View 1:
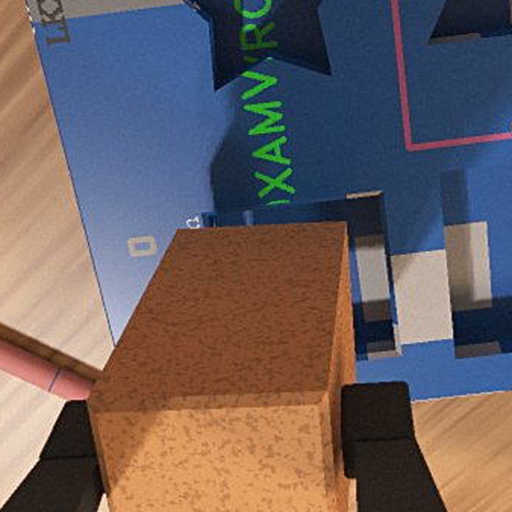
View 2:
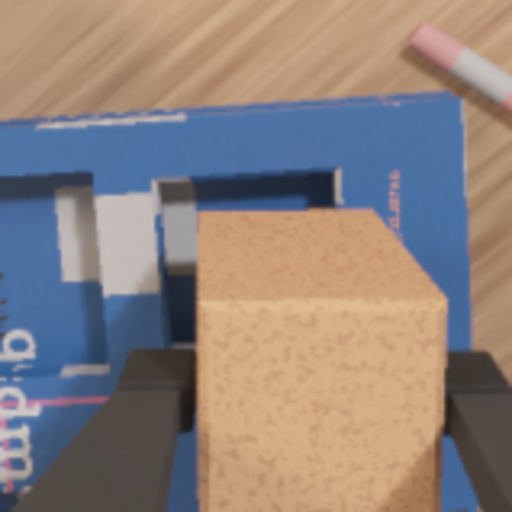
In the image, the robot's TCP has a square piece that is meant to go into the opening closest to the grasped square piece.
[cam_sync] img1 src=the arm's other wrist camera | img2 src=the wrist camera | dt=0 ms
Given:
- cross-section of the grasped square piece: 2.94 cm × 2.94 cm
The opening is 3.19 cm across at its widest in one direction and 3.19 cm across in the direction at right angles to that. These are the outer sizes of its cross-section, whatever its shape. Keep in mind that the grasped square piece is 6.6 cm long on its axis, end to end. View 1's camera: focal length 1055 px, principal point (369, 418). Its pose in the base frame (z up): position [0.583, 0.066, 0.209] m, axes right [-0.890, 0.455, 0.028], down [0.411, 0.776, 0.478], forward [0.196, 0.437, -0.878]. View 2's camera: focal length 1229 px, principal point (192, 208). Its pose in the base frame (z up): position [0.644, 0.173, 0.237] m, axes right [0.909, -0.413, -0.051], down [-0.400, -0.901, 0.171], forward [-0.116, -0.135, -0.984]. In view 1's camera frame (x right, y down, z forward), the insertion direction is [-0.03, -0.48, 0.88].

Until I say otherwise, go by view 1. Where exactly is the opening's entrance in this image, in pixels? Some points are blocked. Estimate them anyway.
(305, 287)

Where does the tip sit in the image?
(270, 301)

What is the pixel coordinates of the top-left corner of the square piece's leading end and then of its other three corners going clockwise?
(186, 232), (340, 225), (349, 365), (206, 370)

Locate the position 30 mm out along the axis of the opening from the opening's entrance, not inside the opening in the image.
(300, 353)

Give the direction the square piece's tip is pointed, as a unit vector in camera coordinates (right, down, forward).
[0.02, -0.49, 0.87]

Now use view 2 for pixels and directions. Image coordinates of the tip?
(284, 293)

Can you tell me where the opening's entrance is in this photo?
(251, 264)

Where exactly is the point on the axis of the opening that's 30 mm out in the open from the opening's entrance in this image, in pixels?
(250, 305)

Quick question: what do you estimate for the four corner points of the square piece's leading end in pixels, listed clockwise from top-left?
(205, 216), (364, 215), (362, 368), (206, 368)

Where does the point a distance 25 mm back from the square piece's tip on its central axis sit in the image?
(295, 331)

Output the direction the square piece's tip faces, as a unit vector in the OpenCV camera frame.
[0.01, -0.17, 0.99]

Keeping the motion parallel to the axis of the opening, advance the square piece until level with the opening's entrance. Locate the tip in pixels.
(283, 277)

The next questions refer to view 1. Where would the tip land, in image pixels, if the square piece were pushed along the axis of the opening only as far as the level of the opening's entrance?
(274, 277)

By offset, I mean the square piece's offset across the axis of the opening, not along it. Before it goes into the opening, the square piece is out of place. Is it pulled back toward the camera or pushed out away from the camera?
Pulled back

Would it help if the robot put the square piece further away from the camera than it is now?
Yes

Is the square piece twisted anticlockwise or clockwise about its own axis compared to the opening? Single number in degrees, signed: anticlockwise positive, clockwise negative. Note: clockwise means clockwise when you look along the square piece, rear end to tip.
-4

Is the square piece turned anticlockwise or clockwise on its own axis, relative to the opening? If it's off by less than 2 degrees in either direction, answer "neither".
clockwise

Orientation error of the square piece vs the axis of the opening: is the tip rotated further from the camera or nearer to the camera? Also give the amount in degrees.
1 degree nearer

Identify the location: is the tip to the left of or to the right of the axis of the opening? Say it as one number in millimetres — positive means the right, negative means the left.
-6.1

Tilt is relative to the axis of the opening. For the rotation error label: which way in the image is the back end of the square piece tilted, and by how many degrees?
Left, 2°

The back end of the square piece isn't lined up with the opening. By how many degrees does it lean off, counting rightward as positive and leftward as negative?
-2°

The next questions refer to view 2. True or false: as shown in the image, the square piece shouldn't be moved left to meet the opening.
False

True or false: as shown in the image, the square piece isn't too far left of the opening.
True
